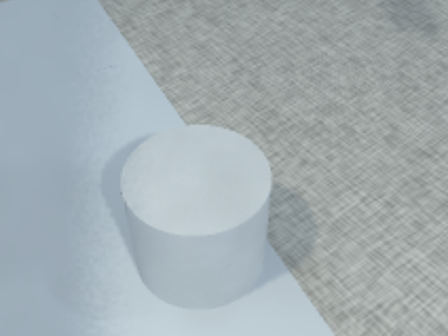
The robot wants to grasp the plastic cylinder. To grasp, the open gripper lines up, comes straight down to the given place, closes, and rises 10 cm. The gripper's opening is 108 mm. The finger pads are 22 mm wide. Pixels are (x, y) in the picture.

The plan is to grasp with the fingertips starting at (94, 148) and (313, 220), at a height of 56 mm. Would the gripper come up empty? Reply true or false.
false
